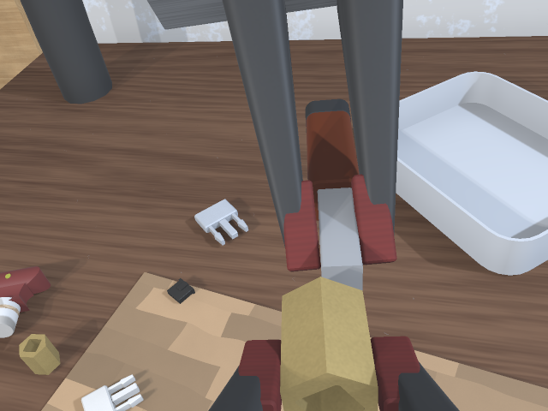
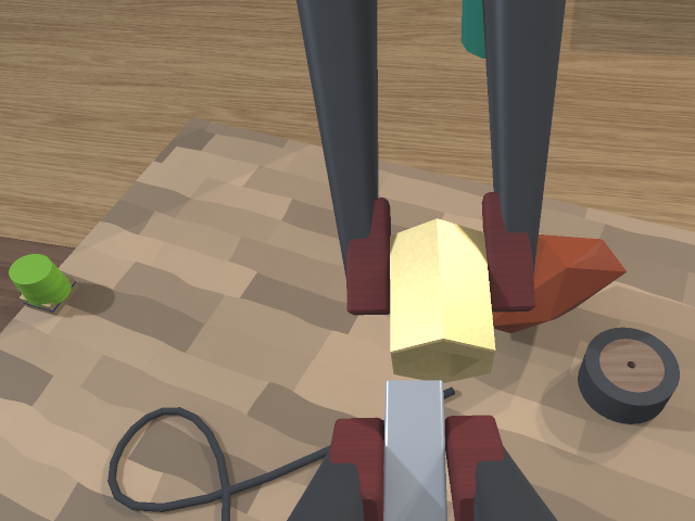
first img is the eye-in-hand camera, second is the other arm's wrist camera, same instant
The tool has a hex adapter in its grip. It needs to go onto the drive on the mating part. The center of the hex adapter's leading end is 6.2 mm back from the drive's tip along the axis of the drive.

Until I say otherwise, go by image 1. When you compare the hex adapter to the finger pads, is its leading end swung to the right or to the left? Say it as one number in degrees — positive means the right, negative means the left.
-1
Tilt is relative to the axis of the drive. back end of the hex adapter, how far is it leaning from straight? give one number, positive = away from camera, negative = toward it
-3°
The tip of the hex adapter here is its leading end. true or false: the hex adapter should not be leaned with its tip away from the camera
true
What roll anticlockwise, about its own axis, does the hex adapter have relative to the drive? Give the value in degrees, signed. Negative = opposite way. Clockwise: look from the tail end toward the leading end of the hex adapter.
+32
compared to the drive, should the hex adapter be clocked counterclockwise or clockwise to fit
clockwise
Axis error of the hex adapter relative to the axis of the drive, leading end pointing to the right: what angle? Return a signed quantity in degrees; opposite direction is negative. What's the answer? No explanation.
-1
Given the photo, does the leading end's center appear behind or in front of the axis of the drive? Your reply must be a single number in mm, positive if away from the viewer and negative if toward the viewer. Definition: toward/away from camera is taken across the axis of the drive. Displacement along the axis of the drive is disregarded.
+2
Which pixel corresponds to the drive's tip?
(342, 280)
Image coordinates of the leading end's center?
(323, 308)
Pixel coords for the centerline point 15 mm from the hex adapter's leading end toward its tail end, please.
(327, 363)
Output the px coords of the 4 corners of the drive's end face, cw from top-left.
(321, 266), (363, 265), (362, 292), (322, 294)
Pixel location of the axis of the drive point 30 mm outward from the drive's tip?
(353, 399)
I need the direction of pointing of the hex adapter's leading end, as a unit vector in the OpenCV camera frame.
[0.03, -0.60, 0.80]
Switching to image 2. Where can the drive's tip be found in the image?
(415, 391)
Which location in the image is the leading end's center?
(442, 363)
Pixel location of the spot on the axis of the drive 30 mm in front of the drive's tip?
(414, 248)
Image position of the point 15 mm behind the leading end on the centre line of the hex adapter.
(438, 290)
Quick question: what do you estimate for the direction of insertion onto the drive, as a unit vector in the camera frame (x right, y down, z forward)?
[-0.06, 0.83, -0.56]
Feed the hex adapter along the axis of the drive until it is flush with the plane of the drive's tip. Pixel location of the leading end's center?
(443, 396)
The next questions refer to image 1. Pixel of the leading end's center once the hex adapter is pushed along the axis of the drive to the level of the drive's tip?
(322, 287)
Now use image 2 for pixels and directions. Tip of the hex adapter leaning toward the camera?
No
